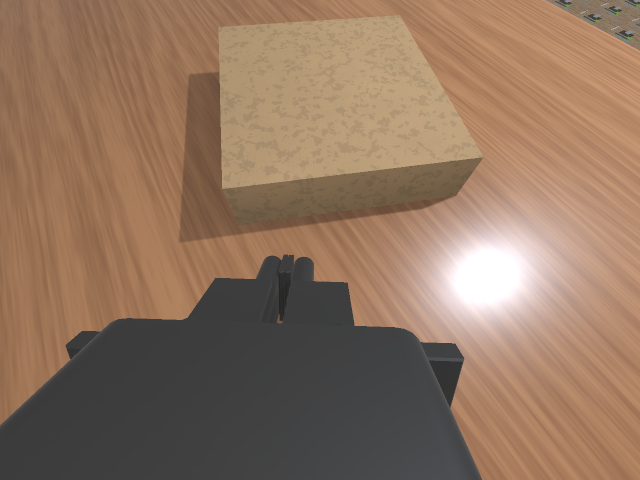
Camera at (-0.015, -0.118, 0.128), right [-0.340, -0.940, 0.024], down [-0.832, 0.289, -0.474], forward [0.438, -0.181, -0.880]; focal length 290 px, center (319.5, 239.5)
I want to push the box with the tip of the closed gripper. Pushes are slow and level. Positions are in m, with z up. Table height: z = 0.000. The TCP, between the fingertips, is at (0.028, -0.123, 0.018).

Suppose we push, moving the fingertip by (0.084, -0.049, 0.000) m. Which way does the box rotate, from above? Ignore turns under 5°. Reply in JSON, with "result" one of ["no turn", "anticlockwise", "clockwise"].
{"result": "no turn"}

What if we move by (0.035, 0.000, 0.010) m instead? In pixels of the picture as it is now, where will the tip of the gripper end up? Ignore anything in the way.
(263, 196)

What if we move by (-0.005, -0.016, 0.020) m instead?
(332, 255)

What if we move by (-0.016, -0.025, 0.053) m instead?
(397, 221)

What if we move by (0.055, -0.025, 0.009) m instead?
(303, 150)
